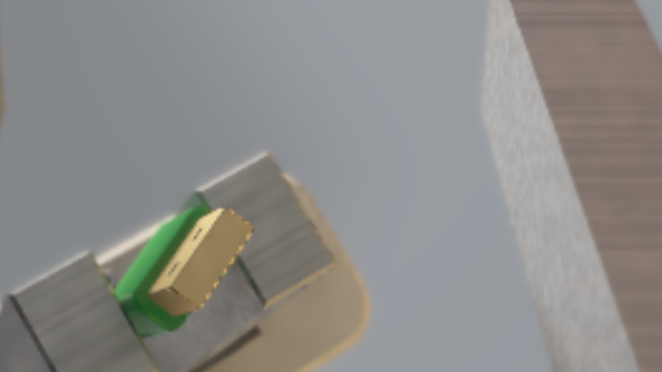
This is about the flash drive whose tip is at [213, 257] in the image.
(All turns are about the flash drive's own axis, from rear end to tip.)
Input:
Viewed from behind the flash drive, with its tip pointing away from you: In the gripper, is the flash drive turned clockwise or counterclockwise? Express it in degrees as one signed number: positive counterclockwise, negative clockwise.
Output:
-25
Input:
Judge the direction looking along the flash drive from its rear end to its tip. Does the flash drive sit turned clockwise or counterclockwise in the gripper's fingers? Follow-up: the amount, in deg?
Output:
Clockwise, 25°
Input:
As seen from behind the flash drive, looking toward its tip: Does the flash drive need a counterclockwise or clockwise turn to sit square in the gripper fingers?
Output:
Counterclockwise
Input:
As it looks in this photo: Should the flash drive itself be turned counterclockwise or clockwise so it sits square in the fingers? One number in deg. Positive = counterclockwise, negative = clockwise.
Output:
-25
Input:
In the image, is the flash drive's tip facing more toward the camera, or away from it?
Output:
Toward
